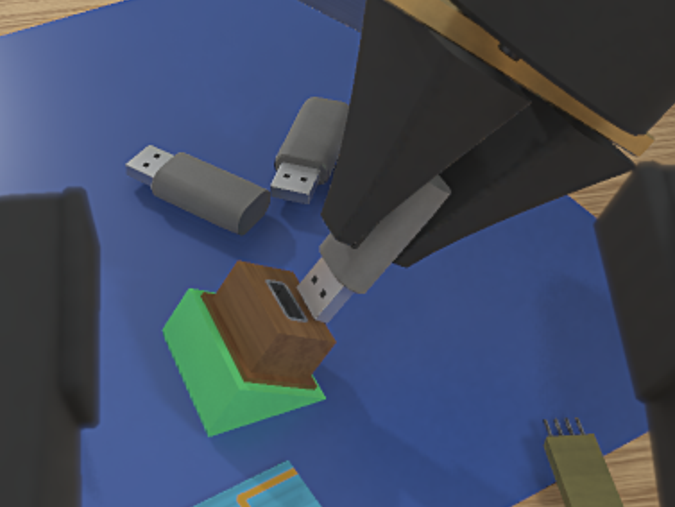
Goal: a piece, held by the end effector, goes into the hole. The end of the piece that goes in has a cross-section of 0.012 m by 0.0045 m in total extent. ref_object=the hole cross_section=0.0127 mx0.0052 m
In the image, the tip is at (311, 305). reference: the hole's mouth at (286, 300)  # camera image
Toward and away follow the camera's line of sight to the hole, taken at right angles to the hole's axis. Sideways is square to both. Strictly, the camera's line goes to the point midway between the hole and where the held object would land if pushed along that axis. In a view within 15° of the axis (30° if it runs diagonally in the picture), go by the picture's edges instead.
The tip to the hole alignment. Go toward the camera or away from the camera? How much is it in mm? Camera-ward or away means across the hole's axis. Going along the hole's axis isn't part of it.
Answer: 3 mm toward
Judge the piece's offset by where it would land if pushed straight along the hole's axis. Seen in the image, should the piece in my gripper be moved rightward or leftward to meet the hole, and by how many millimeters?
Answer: Leftward, 6 mm
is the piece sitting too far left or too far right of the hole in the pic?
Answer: too far right
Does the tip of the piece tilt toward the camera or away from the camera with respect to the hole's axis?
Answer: Toward
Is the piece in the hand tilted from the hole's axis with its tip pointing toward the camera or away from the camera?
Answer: Toward
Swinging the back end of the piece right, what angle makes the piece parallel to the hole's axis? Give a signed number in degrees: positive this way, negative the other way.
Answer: -3.7
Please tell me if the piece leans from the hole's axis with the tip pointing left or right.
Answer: Left
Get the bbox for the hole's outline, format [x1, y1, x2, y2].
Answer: [268, 281, 305, 320]
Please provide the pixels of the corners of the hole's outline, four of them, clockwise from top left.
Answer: (268, 281), (284, 284), (305, 320), (288, 317)
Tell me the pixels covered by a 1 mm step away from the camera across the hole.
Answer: 1.9
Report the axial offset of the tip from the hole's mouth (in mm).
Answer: 2
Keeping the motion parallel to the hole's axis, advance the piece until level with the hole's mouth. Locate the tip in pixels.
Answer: (308, 310)
